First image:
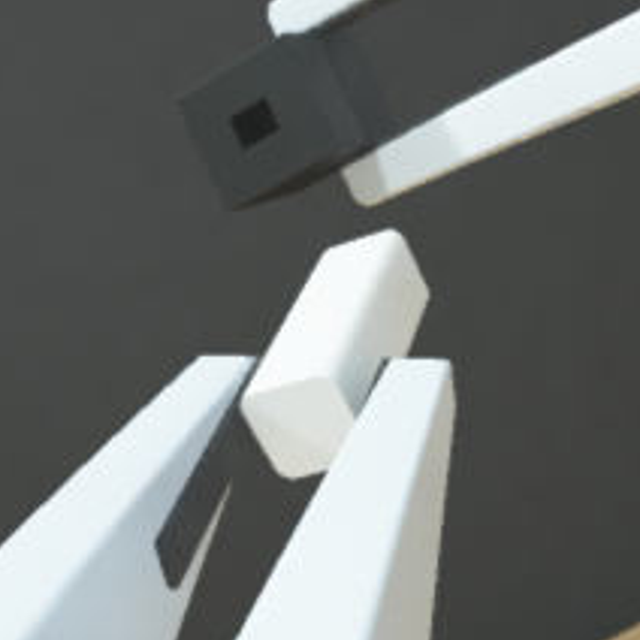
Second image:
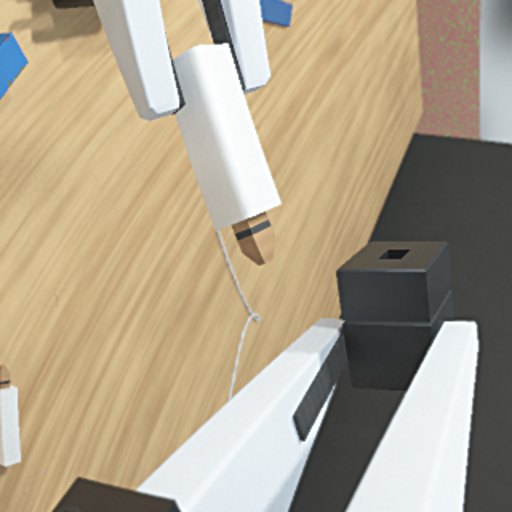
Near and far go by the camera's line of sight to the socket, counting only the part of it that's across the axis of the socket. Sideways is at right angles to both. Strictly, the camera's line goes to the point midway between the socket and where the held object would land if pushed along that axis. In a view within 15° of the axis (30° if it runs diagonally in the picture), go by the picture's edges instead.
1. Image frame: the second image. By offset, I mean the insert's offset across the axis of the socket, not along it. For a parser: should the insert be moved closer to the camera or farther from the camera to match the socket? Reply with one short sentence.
It should be moved farther from the camera.

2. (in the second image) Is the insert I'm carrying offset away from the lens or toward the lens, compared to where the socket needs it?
It's offset toward the lens.

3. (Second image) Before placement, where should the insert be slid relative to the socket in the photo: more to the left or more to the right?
It should be slid more to the right.

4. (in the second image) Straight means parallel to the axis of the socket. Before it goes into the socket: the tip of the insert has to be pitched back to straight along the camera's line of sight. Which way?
Away from the lens

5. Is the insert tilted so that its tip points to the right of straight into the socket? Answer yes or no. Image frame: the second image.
yes

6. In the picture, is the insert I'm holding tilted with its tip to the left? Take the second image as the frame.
No

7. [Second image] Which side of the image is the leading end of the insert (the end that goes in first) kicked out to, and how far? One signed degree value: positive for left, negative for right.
-16°
